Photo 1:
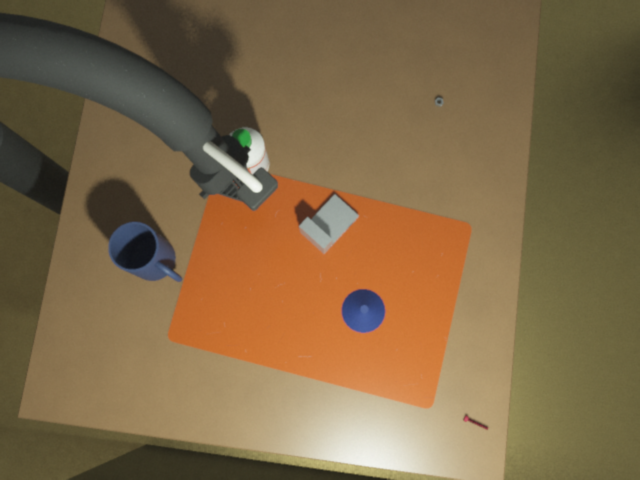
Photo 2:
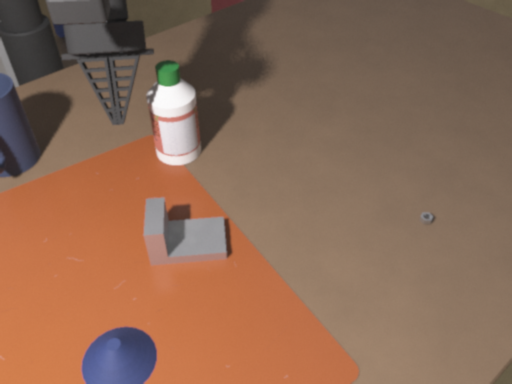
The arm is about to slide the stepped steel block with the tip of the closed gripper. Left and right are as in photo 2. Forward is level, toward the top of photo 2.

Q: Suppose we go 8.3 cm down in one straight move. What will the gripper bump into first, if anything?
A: The bottle
